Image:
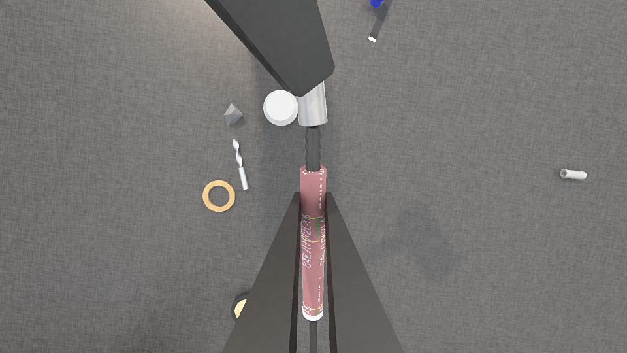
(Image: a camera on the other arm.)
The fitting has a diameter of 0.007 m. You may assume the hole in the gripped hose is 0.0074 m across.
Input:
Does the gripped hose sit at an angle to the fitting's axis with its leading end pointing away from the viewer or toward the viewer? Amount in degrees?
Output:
2° toward

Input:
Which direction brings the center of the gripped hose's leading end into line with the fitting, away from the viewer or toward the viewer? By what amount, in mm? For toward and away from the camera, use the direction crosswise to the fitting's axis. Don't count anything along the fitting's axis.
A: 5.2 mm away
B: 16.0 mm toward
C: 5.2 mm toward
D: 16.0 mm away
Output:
A

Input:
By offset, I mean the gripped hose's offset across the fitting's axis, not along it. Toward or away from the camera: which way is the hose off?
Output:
Toward the camera

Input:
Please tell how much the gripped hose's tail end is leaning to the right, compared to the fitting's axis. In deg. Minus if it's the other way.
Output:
-6
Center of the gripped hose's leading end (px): [313, 122]
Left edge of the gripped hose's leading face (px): [299, 124]
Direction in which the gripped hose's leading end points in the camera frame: [0.11, 0.90, 0.41]
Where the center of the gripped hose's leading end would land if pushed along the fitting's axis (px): [313, 130]
